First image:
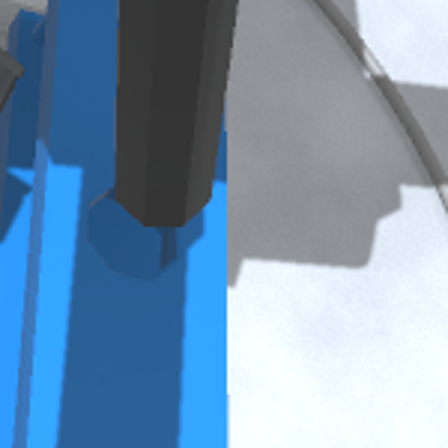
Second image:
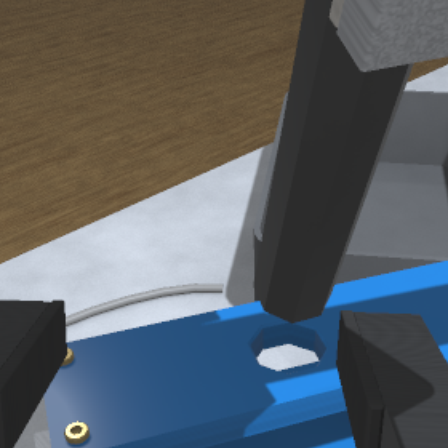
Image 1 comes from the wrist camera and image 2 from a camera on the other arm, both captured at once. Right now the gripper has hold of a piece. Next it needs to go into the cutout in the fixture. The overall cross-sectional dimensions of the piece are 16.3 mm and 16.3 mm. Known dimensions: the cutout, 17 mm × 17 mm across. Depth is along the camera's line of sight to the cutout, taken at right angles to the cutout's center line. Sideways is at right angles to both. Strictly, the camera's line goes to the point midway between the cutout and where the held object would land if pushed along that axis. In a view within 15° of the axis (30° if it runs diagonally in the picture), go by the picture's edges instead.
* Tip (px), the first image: (162, 181)
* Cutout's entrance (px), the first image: (134, 228)
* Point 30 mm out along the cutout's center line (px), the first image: (203, 161)
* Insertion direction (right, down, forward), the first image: [-0.36, 0.54, 0.76]
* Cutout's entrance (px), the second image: (288, 345)
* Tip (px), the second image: (292, 288)
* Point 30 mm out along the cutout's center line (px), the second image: (291, 240)
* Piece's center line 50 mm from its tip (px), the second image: (336, 127)
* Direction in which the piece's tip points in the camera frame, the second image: [-0.10, 0.55, 0.83]
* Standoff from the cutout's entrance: 19.0 mm
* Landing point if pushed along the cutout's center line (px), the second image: (290, 352)
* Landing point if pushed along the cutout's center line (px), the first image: (120, 223)

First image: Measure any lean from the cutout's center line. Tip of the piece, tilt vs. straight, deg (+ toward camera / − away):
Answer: -13.0°

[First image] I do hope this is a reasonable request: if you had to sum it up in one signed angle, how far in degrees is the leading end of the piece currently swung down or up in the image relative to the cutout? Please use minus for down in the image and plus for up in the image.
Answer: -16.8°

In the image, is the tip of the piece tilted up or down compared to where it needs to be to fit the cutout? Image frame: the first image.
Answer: down

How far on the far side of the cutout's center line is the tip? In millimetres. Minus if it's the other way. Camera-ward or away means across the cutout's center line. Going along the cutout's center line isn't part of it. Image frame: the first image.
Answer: -1.3
